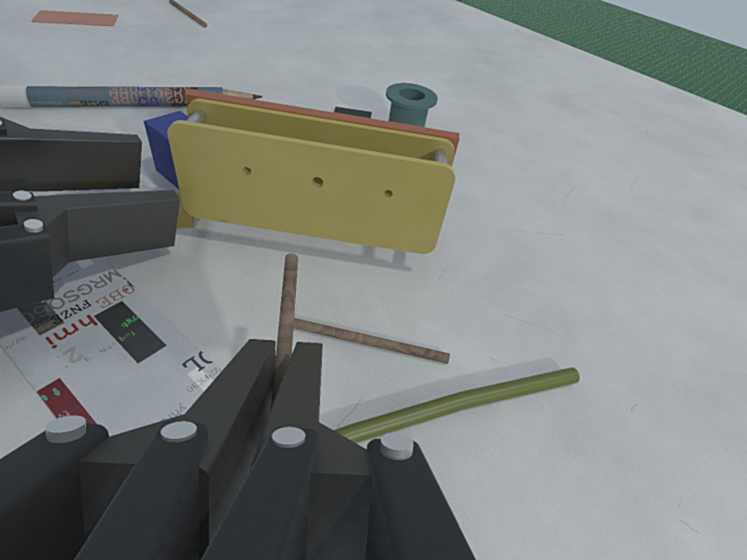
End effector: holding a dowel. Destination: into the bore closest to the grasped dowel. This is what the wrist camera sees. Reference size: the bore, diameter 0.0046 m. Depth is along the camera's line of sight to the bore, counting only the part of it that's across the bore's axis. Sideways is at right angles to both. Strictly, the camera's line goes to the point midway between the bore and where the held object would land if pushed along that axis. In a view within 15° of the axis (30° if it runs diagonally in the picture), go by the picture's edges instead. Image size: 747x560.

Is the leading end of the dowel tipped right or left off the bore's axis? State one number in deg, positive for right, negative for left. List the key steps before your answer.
Leading end at [291, 258]
30 mm back along its center line: [285, 336]
If it were straight, that would be at [266, 334]
The difference has a component of 18.8 px right
At about 3.84 px/mm, that's 18.8 / 3.84 = 4.9 mm
Its tail end leans asin(4.9 / 30) = 9° that way, so its leading end points left
Final answer: -9
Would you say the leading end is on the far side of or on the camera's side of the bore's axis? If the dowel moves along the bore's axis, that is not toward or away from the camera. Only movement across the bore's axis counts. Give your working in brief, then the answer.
Leading end at [291, 258], bore at [317, 182]
Gap along the axis ≈ 45.2 mm
Pushed straight in, it lands at [318, 177]
Its miss has a component of 4.5 px towards the camera
Scale that way ≈ 2.21 px/mm
Offset = 4.5 / 2.21 = 2.0 mm
Final answer: Camera's side
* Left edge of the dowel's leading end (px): [285, 256]
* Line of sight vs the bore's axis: 35°
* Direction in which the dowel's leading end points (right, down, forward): [-0.06, -0.74, 0.67]
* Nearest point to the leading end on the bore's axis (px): [291, 262]
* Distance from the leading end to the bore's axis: 2.0 mm
